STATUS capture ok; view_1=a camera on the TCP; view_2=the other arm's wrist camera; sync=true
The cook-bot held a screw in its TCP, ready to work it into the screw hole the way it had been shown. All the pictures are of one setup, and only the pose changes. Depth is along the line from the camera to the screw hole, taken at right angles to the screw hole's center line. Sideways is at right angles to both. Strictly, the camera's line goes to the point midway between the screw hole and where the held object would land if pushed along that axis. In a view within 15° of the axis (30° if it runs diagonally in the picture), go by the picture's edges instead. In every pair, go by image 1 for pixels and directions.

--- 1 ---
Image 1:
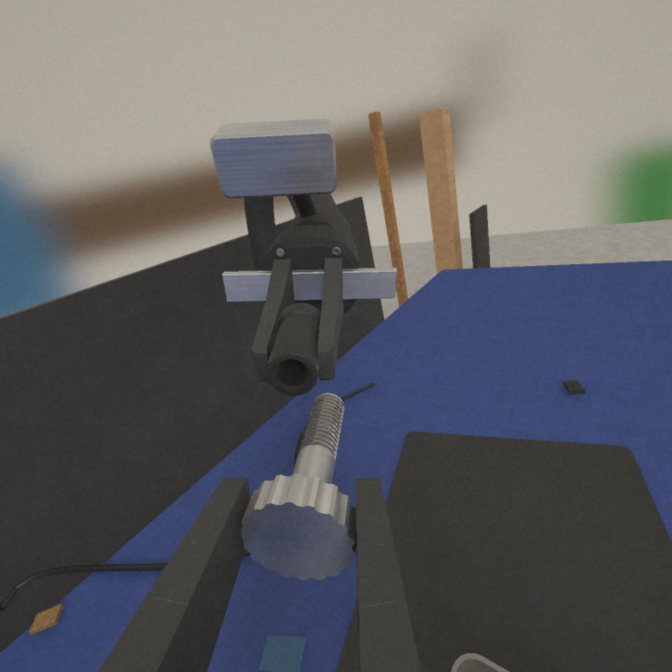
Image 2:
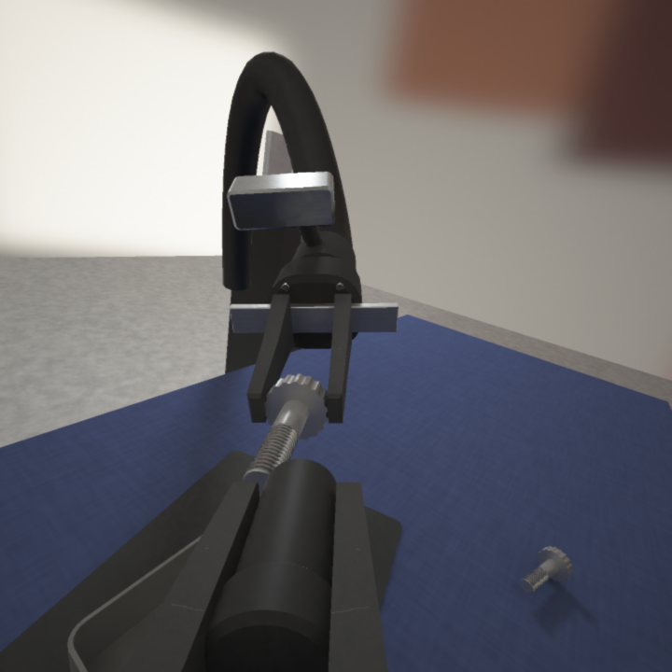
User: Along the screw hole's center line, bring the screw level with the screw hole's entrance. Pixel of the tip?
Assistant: [330, 388]
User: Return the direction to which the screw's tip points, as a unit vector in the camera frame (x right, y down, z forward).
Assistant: [0.13, -0.44, 0.89]

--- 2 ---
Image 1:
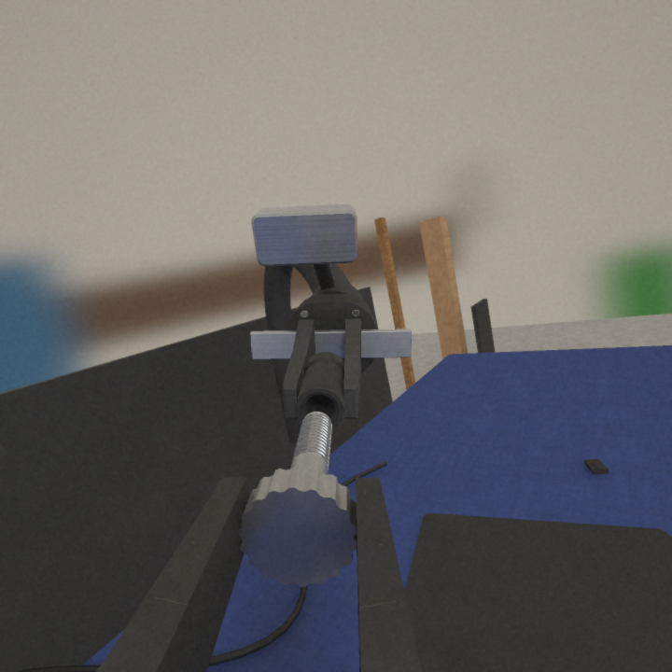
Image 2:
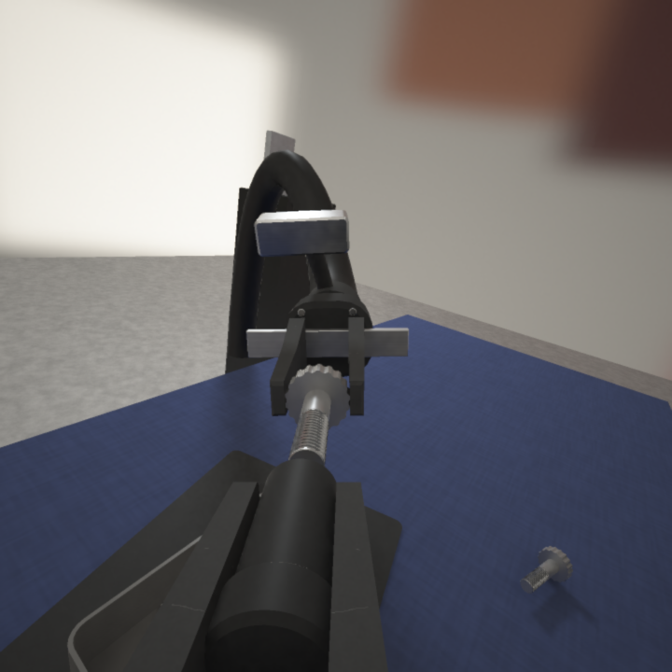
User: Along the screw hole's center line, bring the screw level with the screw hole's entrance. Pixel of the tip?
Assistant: [319, 410]
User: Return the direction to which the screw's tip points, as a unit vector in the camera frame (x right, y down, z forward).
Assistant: [0.03, -0.26, 0.96]

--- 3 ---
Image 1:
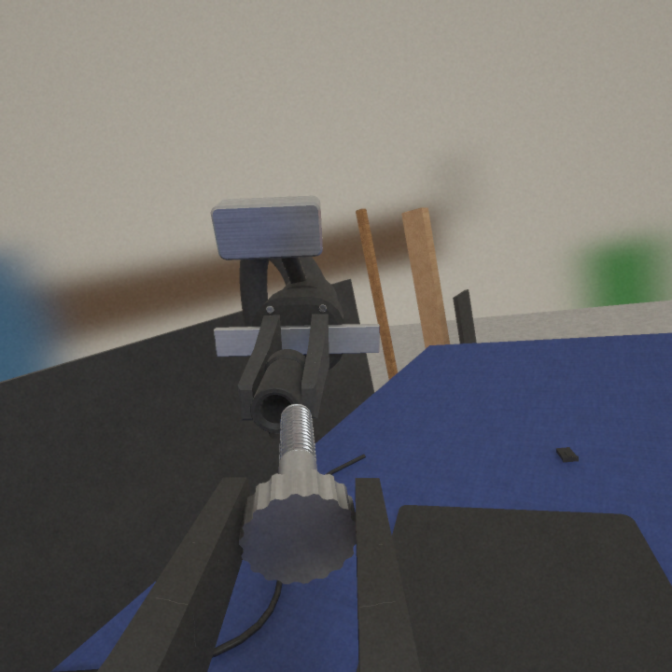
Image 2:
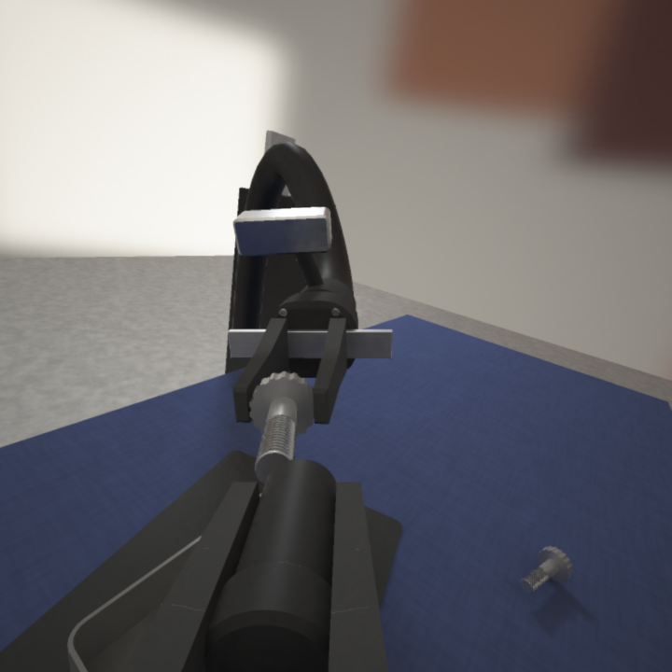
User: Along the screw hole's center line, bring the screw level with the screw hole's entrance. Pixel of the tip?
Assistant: [298, 407]
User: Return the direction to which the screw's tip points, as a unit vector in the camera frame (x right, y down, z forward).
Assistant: [-0.12, -0.34, 0.93]

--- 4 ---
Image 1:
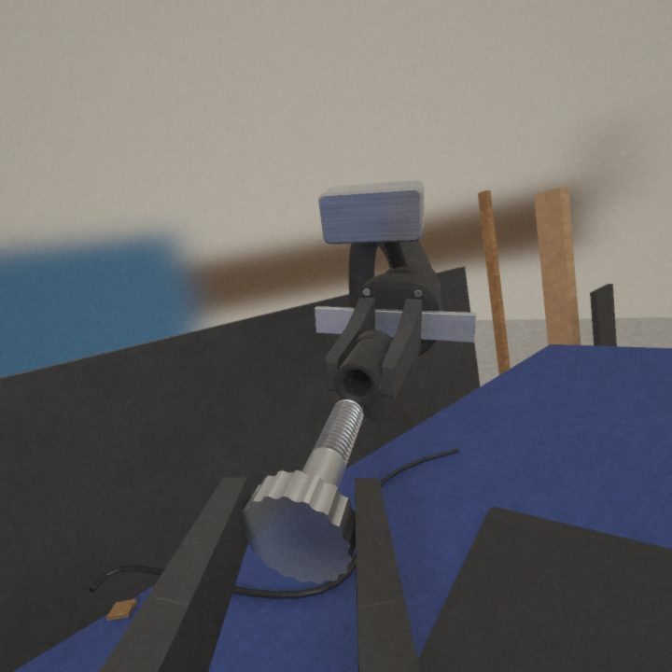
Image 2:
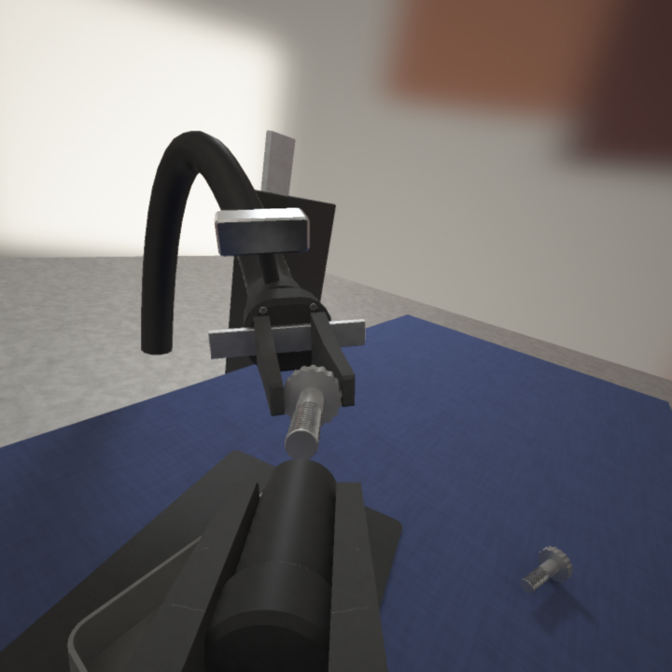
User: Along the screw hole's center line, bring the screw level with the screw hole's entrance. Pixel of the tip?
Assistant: [362, 385]
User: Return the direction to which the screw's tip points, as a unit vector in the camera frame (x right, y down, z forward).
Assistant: [0.27, -0.38, 0.88]

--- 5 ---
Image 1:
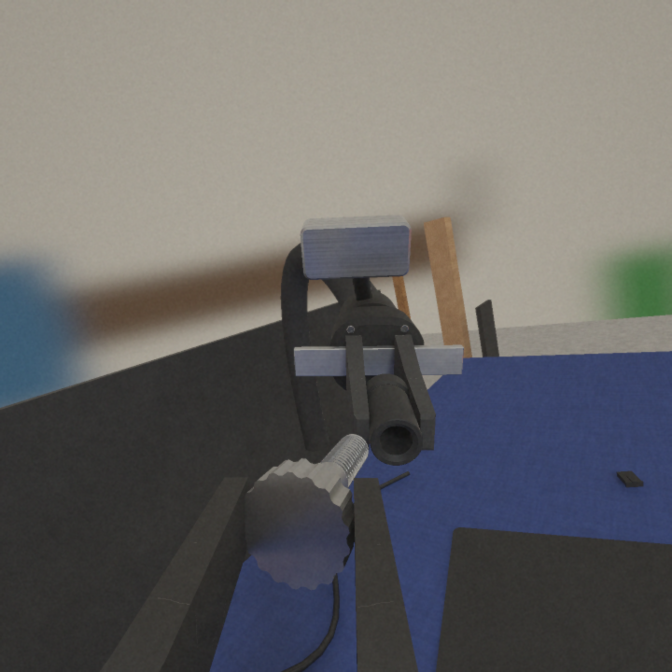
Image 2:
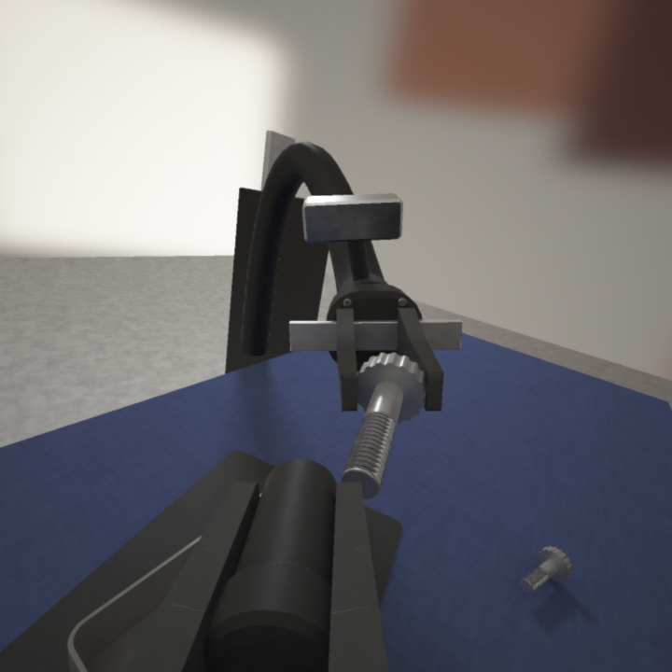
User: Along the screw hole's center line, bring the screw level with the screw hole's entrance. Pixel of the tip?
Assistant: [354, 444]
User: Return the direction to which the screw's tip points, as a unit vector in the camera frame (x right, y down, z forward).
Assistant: [0.31, -0.06, 0.95]

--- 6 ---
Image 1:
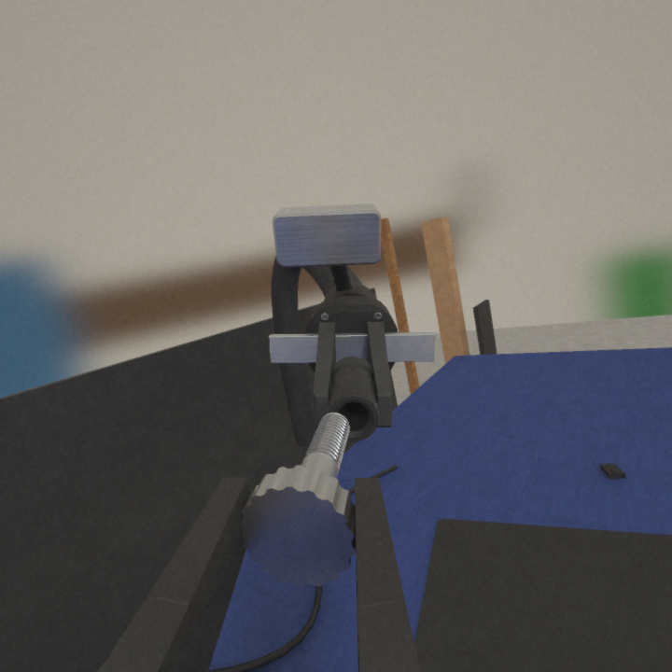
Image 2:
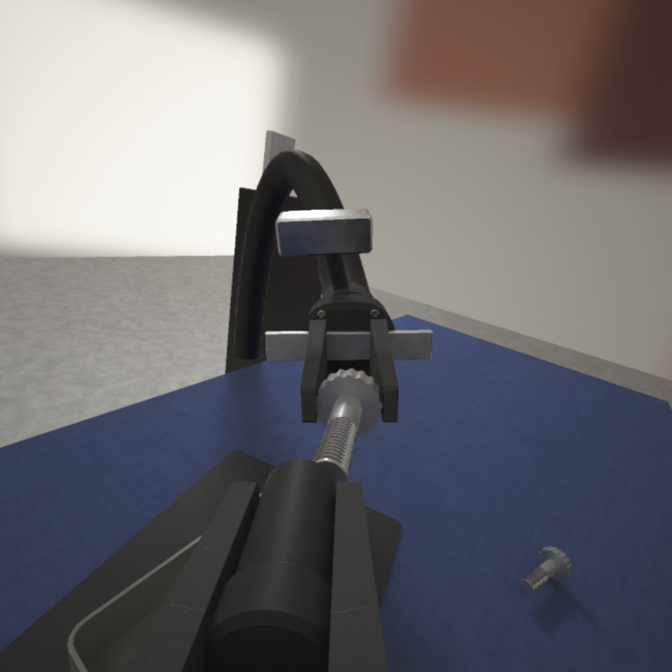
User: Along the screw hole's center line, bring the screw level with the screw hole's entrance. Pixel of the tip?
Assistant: [335, 418]
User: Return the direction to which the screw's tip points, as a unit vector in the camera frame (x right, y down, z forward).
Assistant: [0.17, -0.25, 0.95]
